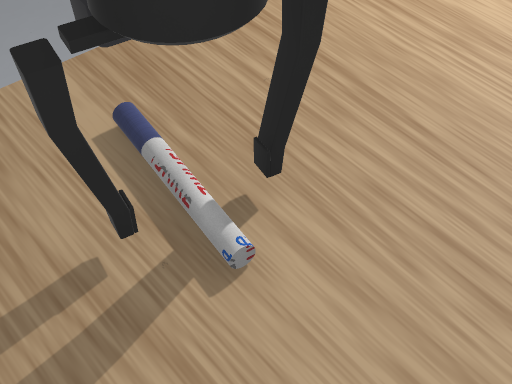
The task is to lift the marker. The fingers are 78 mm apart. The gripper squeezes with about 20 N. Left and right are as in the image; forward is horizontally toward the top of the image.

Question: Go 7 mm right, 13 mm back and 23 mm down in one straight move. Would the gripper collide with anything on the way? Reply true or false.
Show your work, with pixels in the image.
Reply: Path of the gripper's tip: [198, 195] to [213, 241]
Height above the table: 15 mm to -8 mm
After 19 mm, a finger hits the table at [278, 207].
Answer: true
